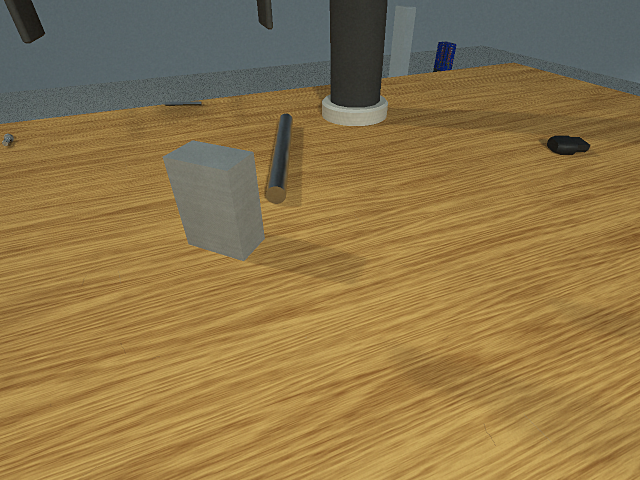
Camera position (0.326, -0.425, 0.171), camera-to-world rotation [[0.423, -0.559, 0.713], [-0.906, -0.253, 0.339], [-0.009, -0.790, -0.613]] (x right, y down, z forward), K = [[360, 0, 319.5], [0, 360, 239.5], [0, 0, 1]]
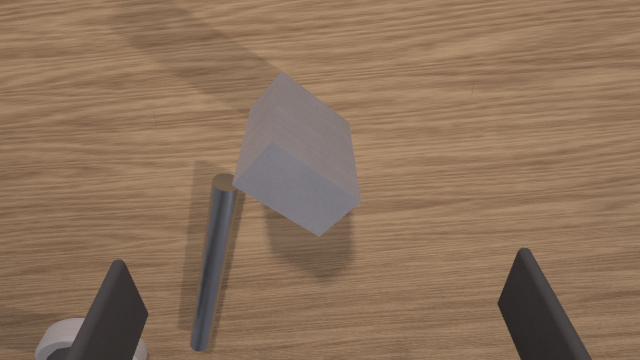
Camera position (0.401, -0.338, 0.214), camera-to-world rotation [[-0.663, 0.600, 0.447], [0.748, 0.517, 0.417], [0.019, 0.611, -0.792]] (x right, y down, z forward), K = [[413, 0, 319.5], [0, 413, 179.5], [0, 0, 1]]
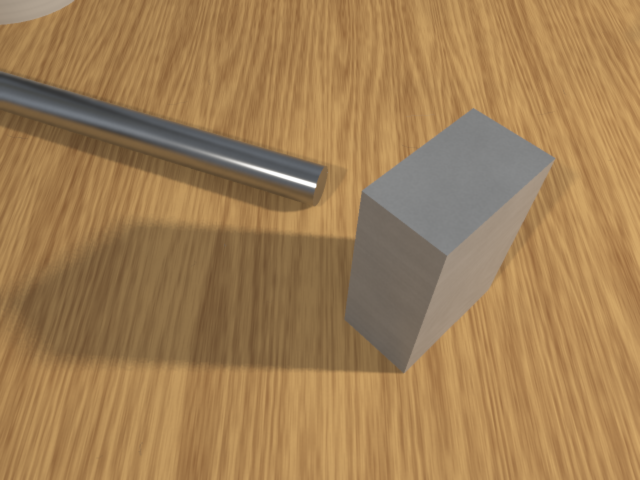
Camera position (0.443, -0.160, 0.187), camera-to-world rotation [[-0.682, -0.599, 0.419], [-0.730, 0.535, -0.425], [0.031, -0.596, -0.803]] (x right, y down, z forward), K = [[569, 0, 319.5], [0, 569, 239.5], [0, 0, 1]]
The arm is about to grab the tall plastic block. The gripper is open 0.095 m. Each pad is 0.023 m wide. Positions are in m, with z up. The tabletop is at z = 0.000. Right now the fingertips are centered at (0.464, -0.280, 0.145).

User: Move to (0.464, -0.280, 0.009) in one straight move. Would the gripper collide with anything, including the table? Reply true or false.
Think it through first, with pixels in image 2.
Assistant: Path of the gripper's tip: (322, 282) to (316, 70)
Height above the table: 0.145 m to 0.009 m
Nothing is in the way.
Answer: false

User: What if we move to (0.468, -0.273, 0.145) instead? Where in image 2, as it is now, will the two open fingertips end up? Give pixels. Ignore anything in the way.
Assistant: (155, 302) and (505, 291)

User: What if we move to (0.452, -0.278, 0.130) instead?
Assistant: (182, 222) and (524, 212)
